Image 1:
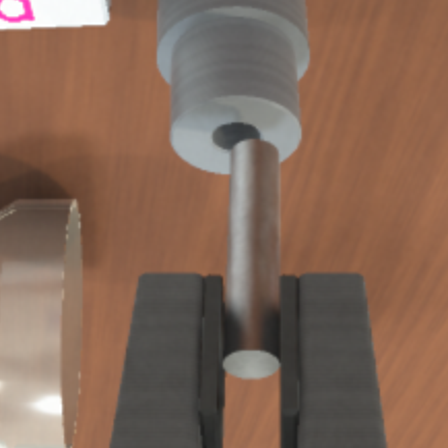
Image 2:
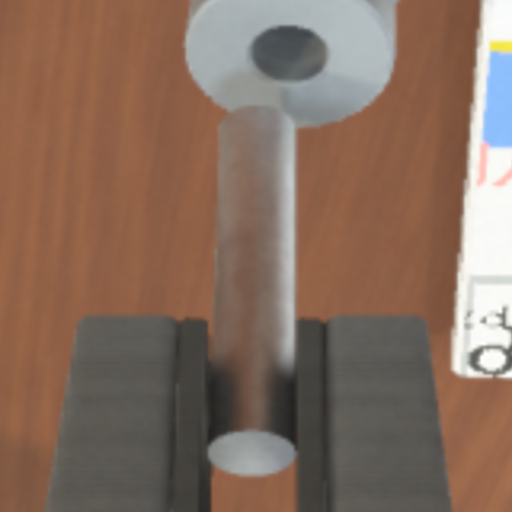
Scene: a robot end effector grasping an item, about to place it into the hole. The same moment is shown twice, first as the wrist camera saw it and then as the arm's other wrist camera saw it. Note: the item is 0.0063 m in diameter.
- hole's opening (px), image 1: [236, 138]
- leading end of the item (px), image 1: [254, 155]
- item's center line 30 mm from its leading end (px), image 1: [251, 361]
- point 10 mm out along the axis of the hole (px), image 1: [238, 201]
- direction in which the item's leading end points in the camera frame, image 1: [0.00, -0.74, 0.67]
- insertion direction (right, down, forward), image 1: [-0.05, -0.79, 0.61]
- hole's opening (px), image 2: [289, 57]
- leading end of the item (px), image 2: [257, 129]
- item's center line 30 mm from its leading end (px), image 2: [251, 448]
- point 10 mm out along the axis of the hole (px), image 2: [283, 142]
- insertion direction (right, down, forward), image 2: [0.05, -0.68, 0.73]
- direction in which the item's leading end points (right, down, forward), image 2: [0.00, -0.74, 0.67]
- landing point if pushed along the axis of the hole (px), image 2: [261, 85]
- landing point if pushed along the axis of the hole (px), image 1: [253, 122]

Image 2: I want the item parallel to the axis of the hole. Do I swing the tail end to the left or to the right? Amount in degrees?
left, 3.1°

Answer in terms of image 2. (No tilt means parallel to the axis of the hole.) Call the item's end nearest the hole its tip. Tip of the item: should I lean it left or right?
Right.

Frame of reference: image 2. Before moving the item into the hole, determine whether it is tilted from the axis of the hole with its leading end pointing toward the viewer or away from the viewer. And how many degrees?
toward, 4.3°

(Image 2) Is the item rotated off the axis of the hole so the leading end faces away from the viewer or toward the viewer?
toward

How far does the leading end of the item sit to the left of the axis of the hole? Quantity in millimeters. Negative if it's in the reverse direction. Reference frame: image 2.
+2.2

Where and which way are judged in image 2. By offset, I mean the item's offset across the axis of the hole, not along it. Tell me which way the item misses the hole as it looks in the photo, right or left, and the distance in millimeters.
Left, 2.2 millimeters

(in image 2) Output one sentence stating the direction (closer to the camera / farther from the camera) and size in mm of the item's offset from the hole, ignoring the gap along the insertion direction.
The item is 3.6 mm farther from the camera.

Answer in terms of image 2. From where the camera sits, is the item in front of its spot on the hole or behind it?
behind
